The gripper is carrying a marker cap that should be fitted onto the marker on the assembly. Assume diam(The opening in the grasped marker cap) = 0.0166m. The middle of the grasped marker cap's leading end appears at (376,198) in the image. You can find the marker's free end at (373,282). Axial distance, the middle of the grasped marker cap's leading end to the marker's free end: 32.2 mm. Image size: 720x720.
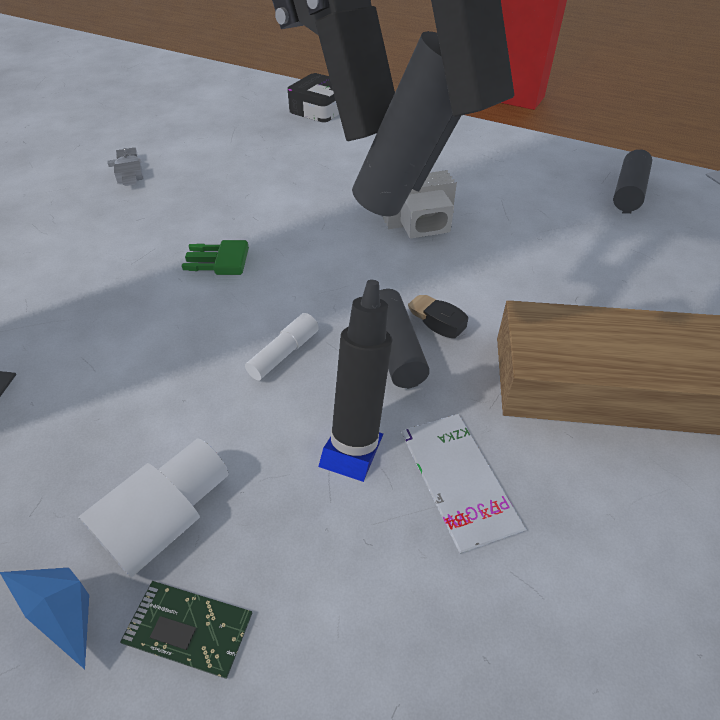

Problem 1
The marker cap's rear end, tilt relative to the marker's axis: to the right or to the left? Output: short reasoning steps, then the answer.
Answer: Leading end at (376,198)
30 mm back along its center line: (413,124)
If it were straight, that would be at (386,109)
The difference has a component of 28.0 px to the right
At about 3.06 px/mm, that's 28.0 / 3.06 = 9.2 mm
Its rear end leans asin(9.2 / 30) = 18° that way, so its leading end points to the left
So: Right

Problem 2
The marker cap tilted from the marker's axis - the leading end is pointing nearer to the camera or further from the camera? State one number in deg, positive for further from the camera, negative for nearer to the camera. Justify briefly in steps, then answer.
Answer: If it were straight, the marker cap would be seen about 74° from end-on
It's seen about 59° from end-on
Its rear end leans 74 - 59 = 15° nearer to the camera, so its leading end points further from the camera
So: 15
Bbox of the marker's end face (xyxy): [366, 279, 379, 284]
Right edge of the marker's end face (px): (379,282)
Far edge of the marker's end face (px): (373,279)
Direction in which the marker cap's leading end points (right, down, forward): [-0.36, 0.61, 0.71]
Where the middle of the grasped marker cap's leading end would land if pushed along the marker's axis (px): (367,280)
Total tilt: 24°
